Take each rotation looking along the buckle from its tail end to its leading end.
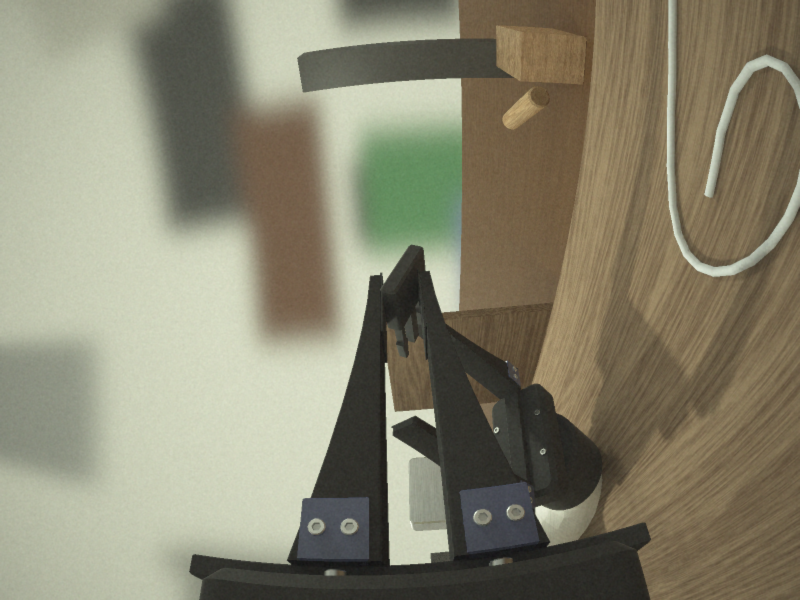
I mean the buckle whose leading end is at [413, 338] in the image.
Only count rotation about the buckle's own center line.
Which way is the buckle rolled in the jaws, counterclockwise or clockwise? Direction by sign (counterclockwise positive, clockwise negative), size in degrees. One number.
-27
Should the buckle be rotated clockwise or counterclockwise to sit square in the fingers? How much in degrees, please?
27 deg counterclockwise
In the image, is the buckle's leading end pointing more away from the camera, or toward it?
Away
